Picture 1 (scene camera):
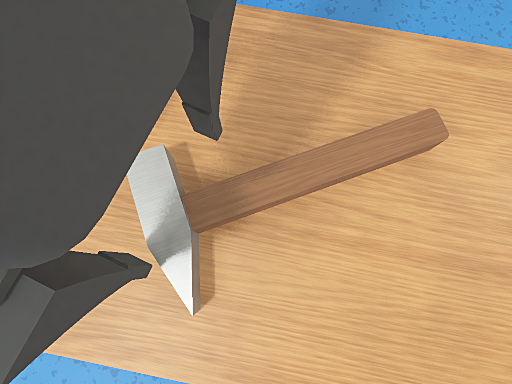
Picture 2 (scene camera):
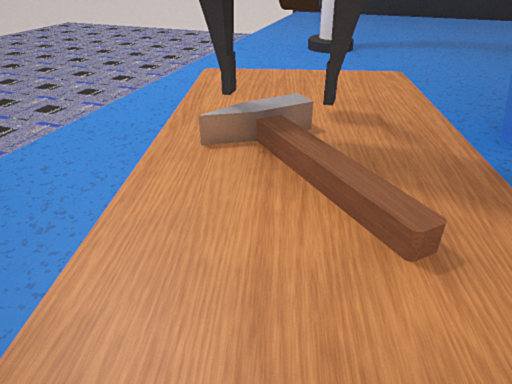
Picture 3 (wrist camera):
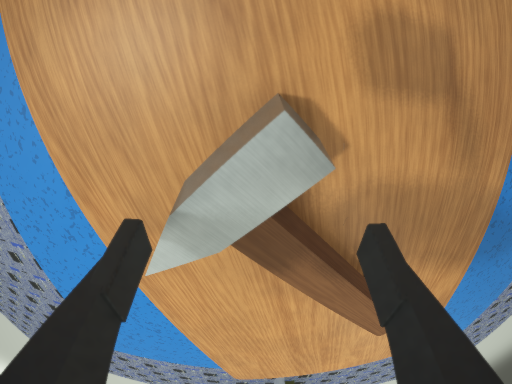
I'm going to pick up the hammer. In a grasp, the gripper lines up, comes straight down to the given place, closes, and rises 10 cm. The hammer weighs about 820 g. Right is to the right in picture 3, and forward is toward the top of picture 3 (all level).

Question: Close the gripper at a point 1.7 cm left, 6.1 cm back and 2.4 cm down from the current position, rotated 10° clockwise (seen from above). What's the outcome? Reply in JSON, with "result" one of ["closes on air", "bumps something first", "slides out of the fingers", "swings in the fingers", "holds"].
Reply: {"result": "bumps something first"}
